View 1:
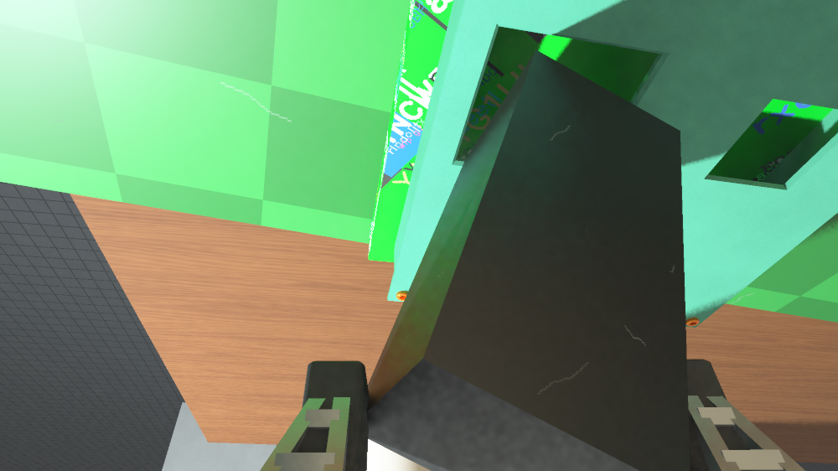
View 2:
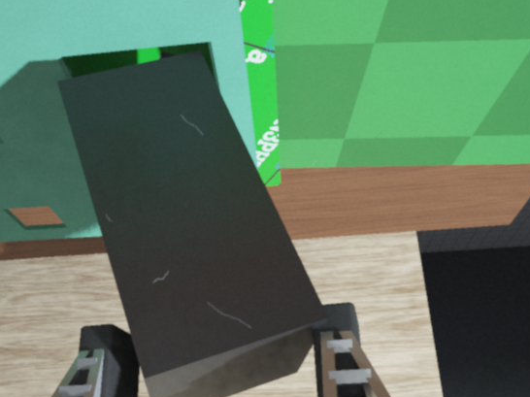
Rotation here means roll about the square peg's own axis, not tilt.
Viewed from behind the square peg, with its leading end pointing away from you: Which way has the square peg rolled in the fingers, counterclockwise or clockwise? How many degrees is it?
20.3 deg clockwise
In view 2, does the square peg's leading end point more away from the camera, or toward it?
away
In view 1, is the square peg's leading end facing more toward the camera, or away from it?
away
